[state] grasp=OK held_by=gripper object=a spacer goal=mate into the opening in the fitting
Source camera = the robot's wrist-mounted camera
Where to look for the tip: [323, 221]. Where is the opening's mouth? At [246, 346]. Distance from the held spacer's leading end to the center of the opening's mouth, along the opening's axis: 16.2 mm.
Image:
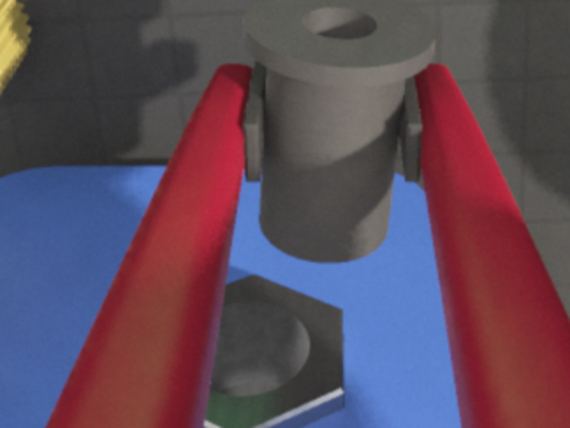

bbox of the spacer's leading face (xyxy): [259, 183, 388, 263]
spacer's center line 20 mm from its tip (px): [336, 62]
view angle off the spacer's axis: 54 degrees
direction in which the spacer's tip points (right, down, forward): [-0.07, 0.92, 0.39]
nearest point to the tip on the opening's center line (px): [240, 232]
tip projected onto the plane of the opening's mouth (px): [324, 333]
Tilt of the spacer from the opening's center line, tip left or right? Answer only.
left
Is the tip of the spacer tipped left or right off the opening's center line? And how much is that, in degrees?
left, 4 degrees
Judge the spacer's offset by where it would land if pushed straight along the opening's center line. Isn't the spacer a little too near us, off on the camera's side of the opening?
No
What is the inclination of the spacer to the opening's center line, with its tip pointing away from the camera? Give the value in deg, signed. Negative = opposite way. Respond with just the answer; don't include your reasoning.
0
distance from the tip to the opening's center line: 0.93 cm
